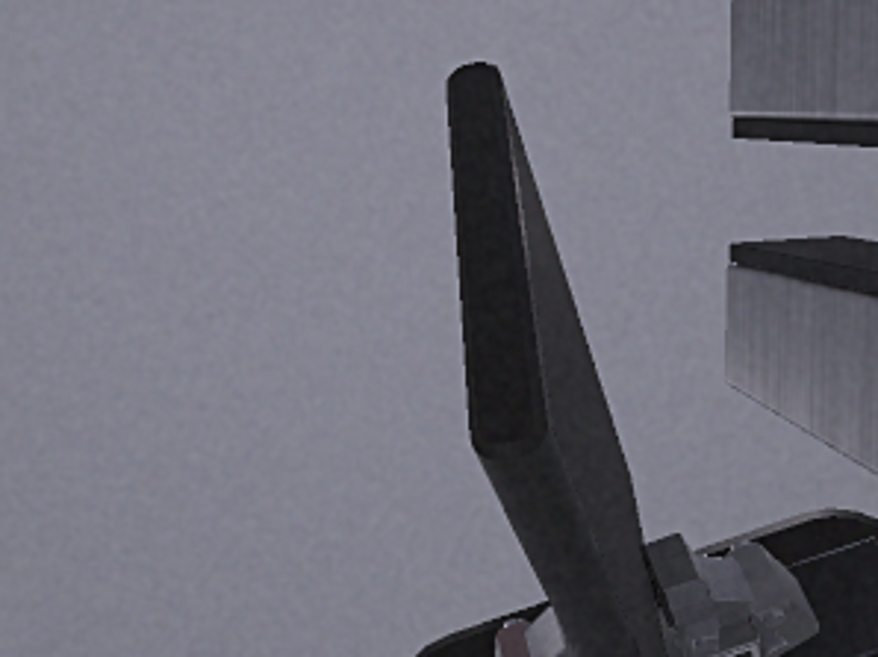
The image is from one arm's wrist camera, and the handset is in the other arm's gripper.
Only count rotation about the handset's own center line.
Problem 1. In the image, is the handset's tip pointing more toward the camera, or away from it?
toward
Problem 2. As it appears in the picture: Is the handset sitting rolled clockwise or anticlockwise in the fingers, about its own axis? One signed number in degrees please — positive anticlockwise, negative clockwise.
-10.1
